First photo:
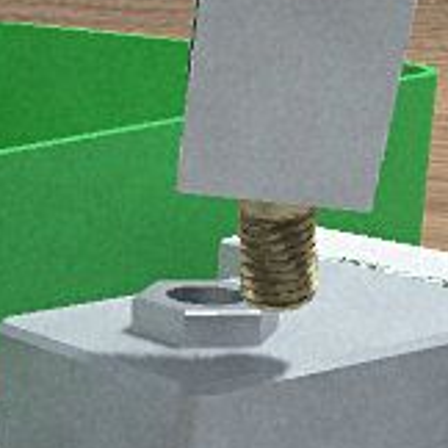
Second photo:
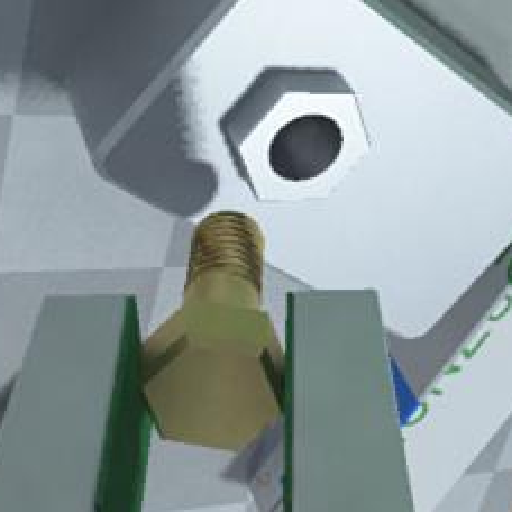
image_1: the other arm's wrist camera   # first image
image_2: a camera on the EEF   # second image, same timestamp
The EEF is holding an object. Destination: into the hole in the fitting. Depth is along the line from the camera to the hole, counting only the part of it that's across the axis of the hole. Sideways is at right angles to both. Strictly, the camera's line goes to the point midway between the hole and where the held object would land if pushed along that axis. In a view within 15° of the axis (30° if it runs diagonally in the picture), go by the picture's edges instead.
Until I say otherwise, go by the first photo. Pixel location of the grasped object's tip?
[278, 292]
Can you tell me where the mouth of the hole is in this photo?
[206, 295]
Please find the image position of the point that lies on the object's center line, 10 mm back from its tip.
[277, 225]
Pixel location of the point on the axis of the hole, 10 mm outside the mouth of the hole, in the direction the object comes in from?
[211, 222]
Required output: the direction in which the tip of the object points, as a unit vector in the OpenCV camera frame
[0.12, 0.77, 0.63]
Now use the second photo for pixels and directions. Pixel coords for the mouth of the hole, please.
[305, 147]
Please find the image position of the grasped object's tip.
[228, 239]
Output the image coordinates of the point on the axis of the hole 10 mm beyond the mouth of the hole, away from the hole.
[332, 189]
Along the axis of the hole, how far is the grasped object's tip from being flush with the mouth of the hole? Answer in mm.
3.9 mm
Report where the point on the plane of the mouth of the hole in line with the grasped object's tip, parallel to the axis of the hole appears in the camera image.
[220, 222]
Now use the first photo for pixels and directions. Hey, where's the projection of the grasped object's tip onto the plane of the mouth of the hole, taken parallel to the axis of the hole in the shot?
[275, 321]
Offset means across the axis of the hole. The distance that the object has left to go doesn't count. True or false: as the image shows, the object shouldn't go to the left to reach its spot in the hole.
False
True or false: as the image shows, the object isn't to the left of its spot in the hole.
True
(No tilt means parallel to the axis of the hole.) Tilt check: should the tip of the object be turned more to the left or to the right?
left
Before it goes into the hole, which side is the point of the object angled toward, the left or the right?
It's angled toward the right.
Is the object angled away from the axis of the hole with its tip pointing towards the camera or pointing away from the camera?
Away
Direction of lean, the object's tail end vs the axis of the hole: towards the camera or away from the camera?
Towards
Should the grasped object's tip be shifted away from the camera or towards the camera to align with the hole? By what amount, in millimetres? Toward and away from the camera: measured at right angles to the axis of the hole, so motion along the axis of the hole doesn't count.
Away, 12.6 mm
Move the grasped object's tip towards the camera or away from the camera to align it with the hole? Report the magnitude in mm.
Away, 12.6 mm
